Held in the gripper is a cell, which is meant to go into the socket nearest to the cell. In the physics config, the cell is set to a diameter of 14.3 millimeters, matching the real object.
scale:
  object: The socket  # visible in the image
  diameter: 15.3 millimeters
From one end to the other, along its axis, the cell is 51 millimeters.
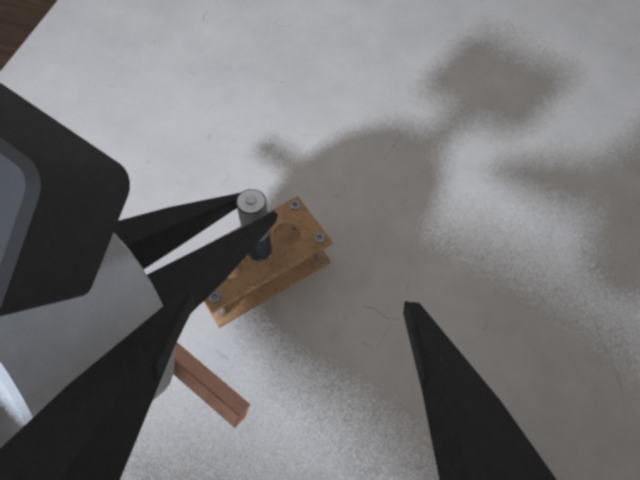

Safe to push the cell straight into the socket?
Yes. It's lined up and straight, so push it straight in.
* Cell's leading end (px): (259, 249)
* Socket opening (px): (258, 249)
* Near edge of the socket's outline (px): (260, 261)
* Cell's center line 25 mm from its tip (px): (255, 227)
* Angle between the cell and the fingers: 64.3 deg
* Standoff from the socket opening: 0.2 mm
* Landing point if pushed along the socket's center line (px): (259, 249)
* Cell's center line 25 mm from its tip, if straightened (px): (255, 227)
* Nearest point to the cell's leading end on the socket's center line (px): (258, 249)
